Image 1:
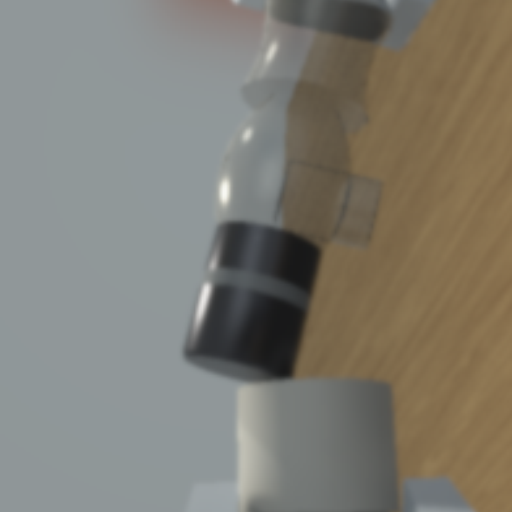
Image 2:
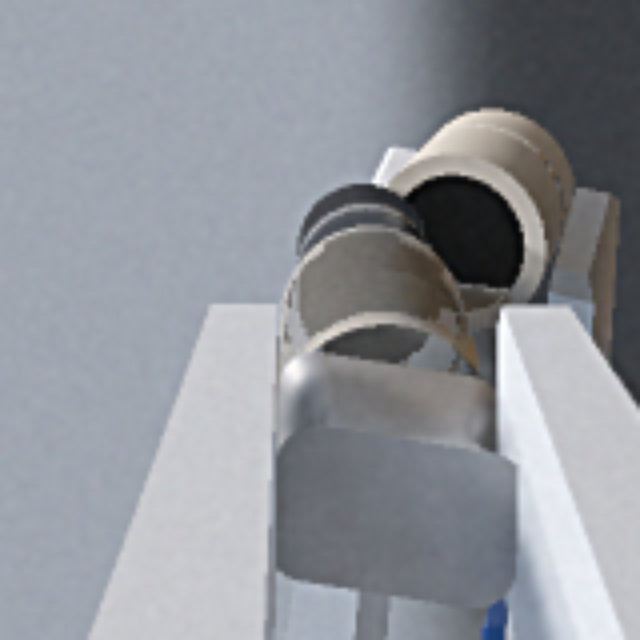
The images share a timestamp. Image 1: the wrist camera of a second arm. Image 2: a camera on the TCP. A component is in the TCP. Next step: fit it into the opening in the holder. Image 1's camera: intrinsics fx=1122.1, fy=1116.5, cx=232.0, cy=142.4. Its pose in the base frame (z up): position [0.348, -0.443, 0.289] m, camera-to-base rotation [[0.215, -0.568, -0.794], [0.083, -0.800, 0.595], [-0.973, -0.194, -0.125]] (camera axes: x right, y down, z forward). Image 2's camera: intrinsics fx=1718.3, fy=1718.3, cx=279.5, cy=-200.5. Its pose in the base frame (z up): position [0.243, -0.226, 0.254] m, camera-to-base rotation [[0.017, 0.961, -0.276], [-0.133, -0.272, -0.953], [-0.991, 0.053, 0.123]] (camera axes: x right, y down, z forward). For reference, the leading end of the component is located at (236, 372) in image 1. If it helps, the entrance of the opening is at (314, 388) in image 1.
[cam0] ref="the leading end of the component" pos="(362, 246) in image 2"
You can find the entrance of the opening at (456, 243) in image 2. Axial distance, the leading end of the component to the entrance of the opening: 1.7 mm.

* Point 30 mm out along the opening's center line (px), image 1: (302, 127)
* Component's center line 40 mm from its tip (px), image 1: (320, 43)
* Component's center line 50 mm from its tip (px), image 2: (390, 471)
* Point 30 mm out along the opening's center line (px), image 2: (384, 343)
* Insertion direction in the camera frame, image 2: [0.28, -0.01, 0.96]
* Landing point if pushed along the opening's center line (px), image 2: (367, 242)
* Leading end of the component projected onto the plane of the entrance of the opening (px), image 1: (236, 388)
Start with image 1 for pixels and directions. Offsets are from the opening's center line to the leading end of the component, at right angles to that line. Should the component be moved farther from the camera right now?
Yes
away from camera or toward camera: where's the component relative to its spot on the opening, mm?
toward camera, 2.0 mm
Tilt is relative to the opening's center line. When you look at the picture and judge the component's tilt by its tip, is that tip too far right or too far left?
The tip is too far left.
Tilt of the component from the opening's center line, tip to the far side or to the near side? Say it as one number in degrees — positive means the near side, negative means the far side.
2
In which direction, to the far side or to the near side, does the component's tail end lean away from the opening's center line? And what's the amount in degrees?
Far side, 2°
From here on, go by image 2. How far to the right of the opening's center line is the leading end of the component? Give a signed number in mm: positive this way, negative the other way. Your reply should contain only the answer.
-8.5
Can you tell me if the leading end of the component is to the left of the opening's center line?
Yes
